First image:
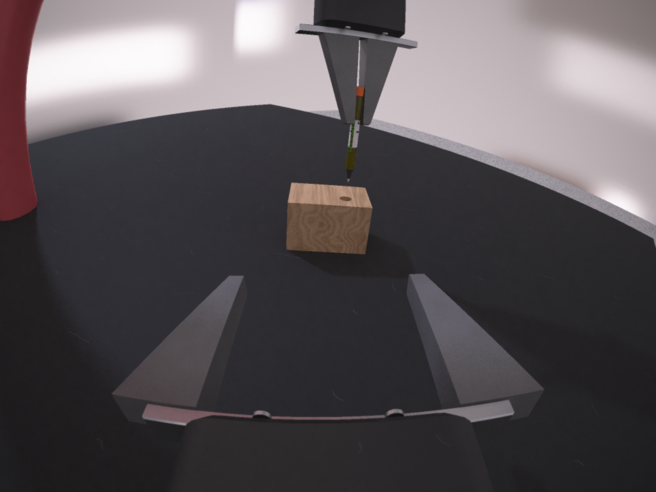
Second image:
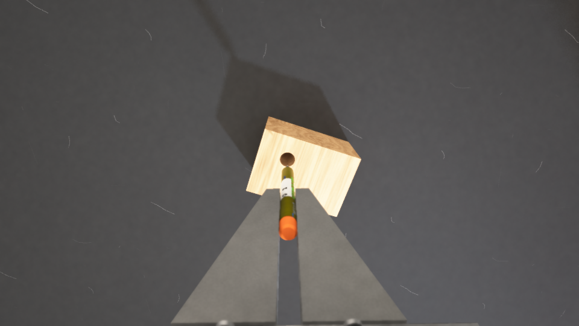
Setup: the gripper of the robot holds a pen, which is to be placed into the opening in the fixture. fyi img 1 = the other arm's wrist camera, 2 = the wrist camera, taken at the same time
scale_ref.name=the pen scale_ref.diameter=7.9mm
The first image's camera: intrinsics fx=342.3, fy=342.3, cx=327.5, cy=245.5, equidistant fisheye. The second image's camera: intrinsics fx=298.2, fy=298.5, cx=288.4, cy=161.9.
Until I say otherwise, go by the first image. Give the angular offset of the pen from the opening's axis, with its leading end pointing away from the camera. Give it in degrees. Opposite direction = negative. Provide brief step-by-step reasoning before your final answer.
If it were straight, the pen would be seen about 71° from end-on
It's seen about 70° from end-on
Its rear end leans 71 - 70 = 1° nearer to the camera, so its leading end points further from the camera
Final answer: 1
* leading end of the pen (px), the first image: (348, 181)
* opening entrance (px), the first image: (345, 198)
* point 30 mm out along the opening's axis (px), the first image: (349, 168)
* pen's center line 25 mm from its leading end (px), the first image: (351, 155)
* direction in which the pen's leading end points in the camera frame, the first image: [-0.09, 0.85, 0.52]
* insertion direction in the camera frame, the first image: [-0.08, 0.86, 0.50]
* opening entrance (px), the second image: (287, 159)
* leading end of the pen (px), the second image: (287, 166)
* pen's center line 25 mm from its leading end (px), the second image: (287, 179)
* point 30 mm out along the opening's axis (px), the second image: (287, 174)
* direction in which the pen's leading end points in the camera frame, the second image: [-0.01, -0.31, 0.95]
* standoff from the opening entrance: 17.5 mm
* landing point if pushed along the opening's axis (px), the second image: (287, 158)
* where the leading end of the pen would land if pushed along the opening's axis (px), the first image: (346, 199)
